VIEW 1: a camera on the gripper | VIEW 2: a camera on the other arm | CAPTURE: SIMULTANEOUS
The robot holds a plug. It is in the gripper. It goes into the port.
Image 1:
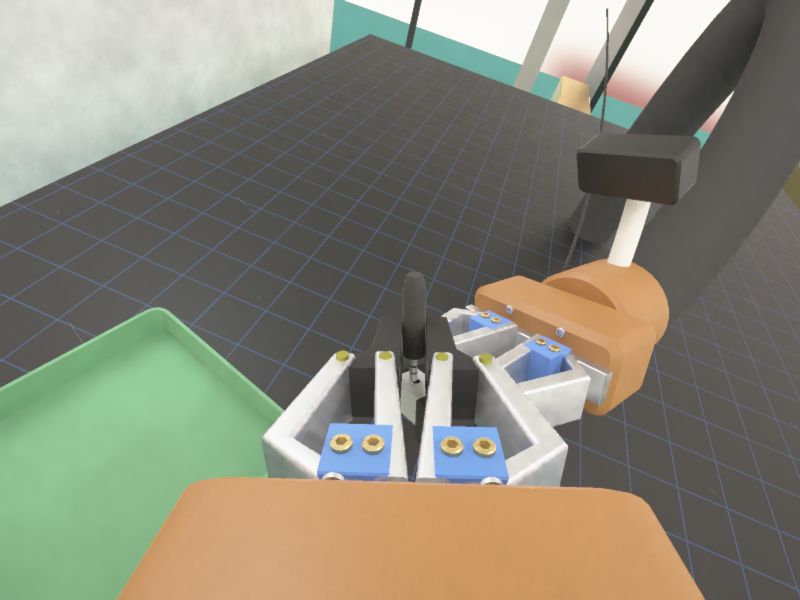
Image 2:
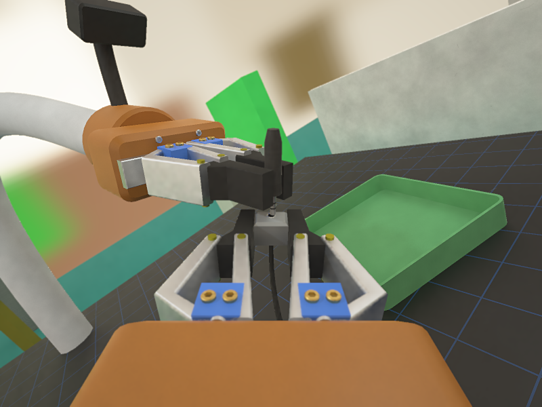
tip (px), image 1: (413, 380)
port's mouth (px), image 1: (415, 381)
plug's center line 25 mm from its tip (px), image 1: (414, 331)
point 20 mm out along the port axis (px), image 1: (419, 342)
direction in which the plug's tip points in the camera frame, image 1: [0.00, 0.91, 0.42]
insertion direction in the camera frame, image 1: [-0.06, 0.93, 0.37]
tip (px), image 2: (272, 214)
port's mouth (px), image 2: (271, 215)
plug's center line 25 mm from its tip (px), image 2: (273, 175)
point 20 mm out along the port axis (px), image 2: (271, 185)
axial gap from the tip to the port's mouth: 0.2 mm
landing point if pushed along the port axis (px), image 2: (272, 214)
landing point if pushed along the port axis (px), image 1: (413, 380)
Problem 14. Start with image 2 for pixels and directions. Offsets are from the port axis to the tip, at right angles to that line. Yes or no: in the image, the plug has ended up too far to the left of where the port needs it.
No
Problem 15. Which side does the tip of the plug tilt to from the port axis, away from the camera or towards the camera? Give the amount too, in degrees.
5 degrees towards
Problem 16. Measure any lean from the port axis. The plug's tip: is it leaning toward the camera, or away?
toward
